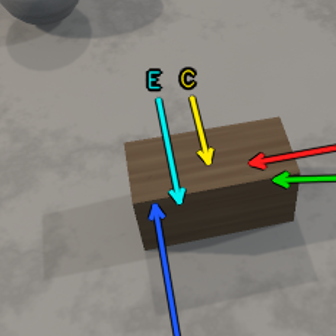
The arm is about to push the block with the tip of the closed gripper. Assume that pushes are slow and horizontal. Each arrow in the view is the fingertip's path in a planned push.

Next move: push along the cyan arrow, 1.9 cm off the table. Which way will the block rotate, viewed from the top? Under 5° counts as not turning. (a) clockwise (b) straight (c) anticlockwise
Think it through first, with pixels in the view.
The push goes from [158, 99] to [179, 202].
In the view, it goes mostly down.
The center of mass is at [212, 183]. Projected to the push's height, it's at [211, 172].
The push's line passes left of the center of mass.
Pushing down, left of the center of mass, turns it counterclockwise.
Answer: c
